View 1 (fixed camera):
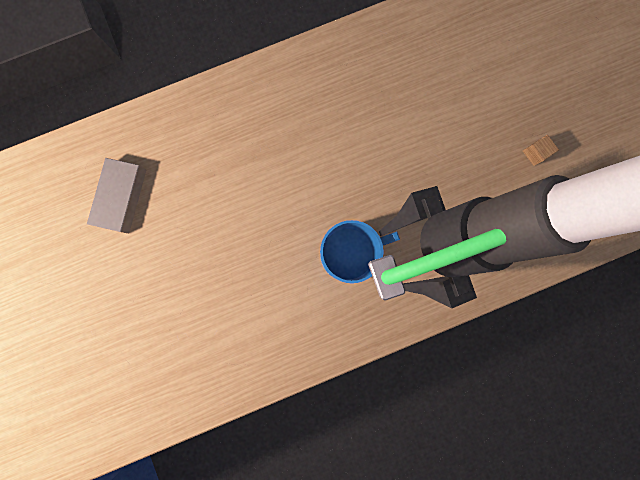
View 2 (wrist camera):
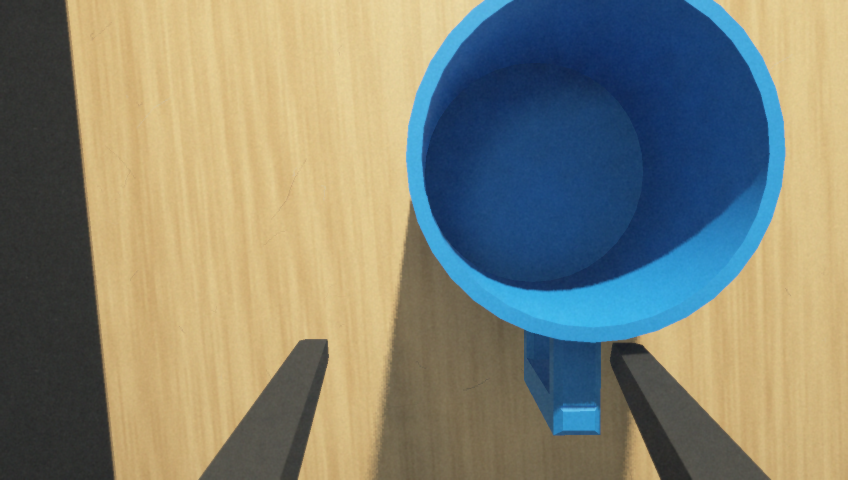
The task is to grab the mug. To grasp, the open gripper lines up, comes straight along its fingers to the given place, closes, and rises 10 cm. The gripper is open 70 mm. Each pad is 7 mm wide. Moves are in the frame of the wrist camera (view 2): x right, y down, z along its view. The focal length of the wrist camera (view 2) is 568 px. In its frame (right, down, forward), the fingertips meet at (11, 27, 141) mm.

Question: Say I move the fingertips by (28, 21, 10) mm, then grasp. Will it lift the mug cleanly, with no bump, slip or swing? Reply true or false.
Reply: true

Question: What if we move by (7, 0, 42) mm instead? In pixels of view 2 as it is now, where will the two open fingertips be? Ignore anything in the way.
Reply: (370, 323) and (589, 325)

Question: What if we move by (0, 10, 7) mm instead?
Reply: (333, 382) and (601, 385)

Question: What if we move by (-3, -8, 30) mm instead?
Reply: (334, 302) and (567, 304)
